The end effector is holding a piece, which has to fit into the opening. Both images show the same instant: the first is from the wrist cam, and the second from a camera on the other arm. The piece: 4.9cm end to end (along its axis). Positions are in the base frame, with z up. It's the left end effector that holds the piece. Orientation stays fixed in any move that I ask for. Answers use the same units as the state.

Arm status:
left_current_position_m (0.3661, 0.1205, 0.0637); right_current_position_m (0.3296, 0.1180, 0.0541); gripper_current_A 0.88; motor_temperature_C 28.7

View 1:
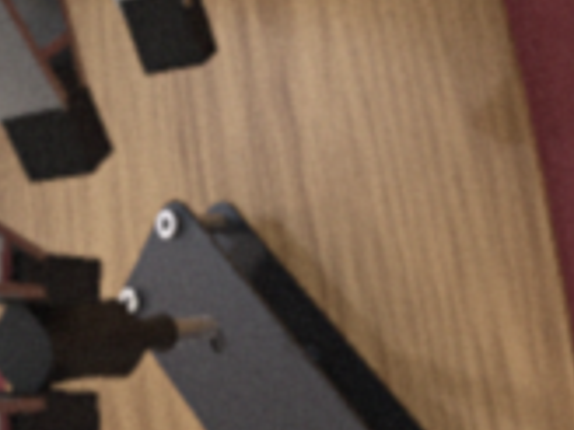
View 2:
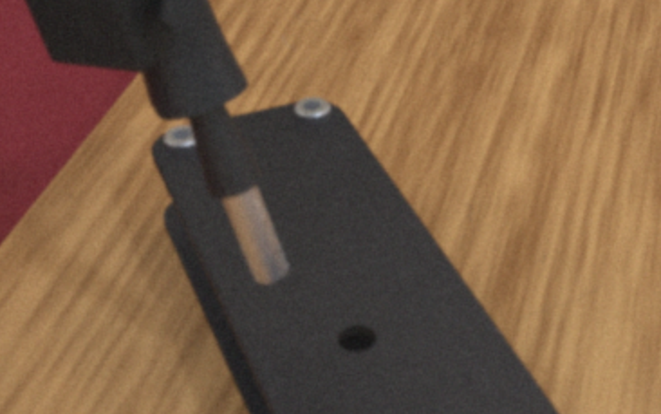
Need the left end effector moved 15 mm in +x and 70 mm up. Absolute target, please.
(0.3811, 0.1205, 0.1337)

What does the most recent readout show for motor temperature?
28.7 C

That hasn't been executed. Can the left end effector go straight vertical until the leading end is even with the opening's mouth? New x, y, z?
(0.3661, 0.1205, 0.0523)
